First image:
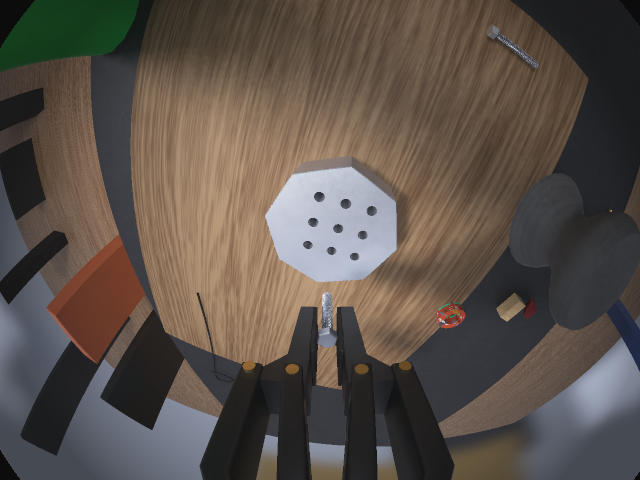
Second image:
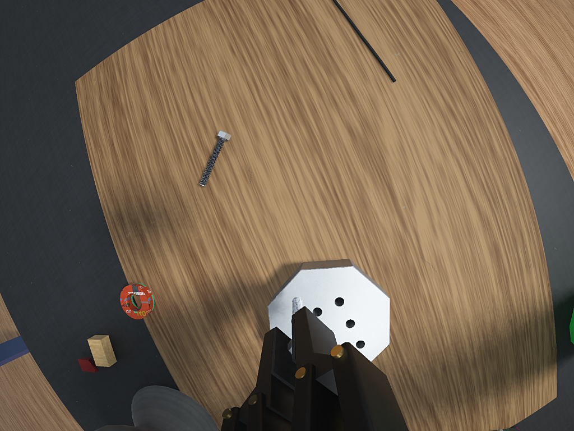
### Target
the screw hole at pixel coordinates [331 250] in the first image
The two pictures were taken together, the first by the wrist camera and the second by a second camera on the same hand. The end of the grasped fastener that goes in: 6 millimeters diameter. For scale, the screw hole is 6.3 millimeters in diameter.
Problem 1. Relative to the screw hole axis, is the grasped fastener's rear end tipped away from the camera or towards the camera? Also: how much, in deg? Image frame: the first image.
Towards, 16°
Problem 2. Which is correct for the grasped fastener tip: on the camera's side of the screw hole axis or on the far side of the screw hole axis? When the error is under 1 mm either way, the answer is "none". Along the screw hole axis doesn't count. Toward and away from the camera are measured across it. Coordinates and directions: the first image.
Far side
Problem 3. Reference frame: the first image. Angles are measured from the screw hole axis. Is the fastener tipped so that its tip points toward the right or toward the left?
Its tip points toward the left.
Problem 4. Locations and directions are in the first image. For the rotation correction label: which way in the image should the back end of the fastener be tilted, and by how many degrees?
Left, 4°
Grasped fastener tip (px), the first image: (327, 296)
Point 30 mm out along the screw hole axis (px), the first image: (327, 281)
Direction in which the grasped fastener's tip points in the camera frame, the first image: [0.00, -0.33, 0.95]
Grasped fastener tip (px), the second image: (297, 300)
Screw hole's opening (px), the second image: (317, 312)
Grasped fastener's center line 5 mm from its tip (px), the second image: (297, 305)
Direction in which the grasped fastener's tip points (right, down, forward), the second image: [0.01, -0.29, 0.96]
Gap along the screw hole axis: 22.8 mm
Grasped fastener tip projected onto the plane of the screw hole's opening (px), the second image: (300, 290)
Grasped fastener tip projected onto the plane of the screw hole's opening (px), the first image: (330, 272)
